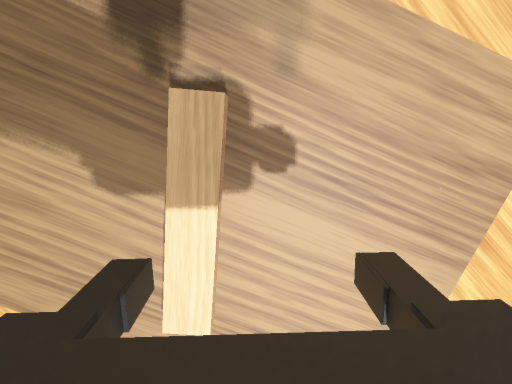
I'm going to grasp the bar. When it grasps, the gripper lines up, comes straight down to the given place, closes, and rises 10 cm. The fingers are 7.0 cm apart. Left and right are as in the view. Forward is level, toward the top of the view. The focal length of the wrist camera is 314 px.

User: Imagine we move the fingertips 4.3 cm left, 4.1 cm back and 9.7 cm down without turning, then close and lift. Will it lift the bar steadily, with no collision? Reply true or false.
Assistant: false

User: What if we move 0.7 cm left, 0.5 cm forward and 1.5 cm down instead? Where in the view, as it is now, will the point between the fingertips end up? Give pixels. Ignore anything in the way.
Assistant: (236, 242)

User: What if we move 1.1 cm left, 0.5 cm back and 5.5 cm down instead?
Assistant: (232, 232)
